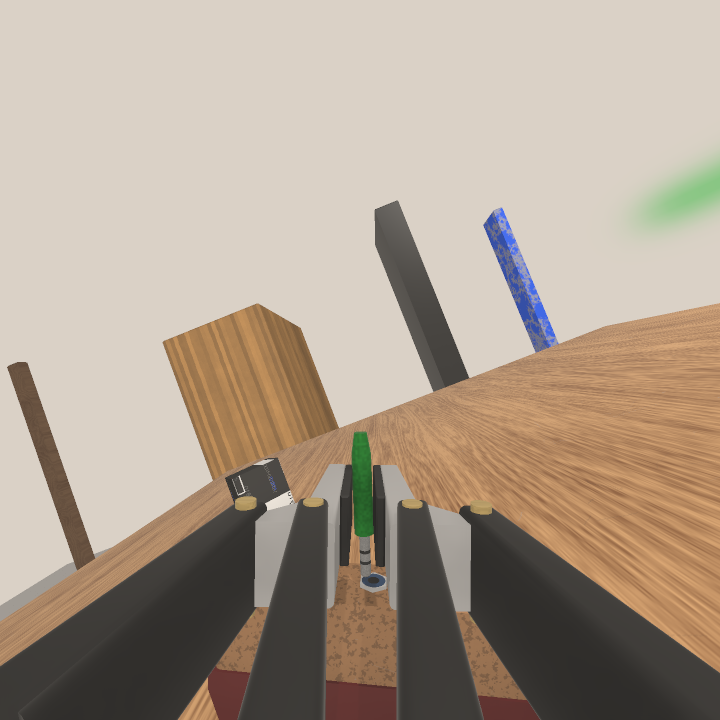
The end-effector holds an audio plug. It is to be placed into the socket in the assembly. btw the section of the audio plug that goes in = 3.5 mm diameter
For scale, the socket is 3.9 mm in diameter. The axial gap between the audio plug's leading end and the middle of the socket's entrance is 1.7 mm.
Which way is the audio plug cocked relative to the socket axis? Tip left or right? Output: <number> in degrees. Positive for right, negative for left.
3
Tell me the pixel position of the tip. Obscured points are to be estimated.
[365, 575]
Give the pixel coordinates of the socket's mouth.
[373, 580]
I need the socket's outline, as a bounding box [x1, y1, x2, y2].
[367, 577, 379, 583]
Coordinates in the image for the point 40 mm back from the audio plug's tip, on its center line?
[361, 453]
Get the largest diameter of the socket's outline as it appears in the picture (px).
12 px
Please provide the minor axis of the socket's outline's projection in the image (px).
7 px
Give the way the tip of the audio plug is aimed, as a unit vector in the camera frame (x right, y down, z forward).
[0.04, 1.00, -0.01]
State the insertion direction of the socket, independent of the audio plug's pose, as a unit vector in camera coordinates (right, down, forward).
[-0.01, 1.00, 0.00]
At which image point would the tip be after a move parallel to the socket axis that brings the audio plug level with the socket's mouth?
[365, 580]
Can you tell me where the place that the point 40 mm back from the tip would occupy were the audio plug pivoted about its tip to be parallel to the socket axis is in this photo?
[367, 453]
